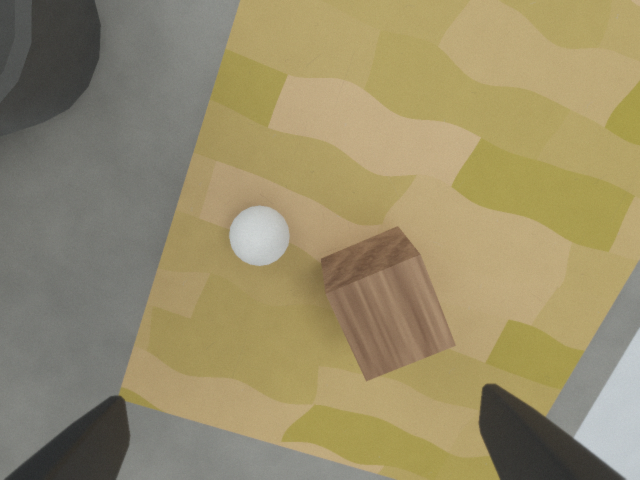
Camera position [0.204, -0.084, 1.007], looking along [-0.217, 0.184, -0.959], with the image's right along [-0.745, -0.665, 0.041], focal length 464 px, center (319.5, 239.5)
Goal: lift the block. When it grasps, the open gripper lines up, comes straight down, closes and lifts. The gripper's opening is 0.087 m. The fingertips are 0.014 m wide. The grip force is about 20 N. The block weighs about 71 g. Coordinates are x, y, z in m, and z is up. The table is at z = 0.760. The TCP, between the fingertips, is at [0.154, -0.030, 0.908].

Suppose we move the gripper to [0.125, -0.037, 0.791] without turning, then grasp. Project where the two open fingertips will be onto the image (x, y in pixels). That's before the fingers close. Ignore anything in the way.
[270, 286] and [443, 282]

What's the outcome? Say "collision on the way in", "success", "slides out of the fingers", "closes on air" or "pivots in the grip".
success

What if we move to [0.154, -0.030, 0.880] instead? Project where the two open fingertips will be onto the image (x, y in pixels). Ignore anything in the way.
[161, 357] and [446, 348]

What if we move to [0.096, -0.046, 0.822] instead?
[329, 339] and [522, 334]

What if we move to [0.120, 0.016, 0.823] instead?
[197, 402] and [387, 396]
